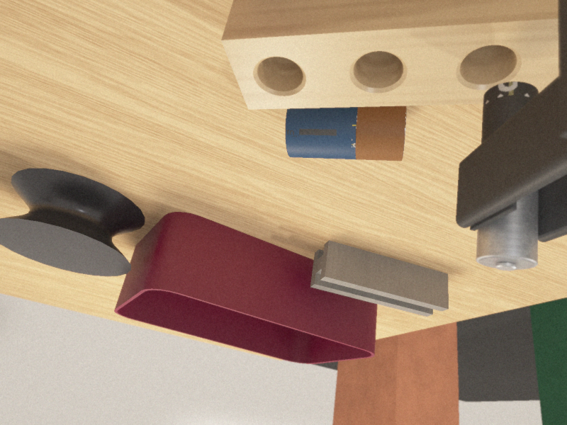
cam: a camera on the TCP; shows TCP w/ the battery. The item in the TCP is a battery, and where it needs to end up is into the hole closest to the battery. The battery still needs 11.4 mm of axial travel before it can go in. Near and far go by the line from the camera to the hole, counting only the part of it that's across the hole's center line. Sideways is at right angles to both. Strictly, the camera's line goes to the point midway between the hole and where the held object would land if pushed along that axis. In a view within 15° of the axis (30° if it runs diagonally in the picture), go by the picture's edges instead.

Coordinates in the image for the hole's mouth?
[487, 68]
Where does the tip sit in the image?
[510, 94]
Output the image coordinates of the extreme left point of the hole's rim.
[460, 74]
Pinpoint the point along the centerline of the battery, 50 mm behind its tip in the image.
[506, 263]
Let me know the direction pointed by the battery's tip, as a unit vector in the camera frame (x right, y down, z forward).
[0.17, -0.94, 0.28]
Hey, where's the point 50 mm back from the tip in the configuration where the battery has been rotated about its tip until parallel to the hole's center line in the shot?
[527, 253]
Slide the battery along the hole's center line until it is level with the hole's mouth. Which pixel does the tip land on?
[507, 66]
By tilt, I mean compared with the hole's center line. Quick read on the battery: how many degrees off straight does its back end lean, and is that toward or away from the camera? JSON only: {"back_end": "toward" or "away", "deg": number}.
{"back_end": "away", "deg": 9}
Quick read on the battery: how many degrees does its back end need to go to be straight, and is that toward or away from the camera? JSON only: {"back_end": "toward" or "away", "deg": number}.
{"back_end": "toward", "deg": 9}
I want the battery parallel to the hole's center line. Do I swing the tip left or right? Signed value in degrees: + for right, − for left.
-6
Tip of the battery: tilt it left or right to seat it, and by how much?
Left by 6°
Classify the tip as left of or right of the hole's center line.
right
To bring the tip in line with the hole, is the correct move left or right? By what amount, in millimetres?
left, 5 mm
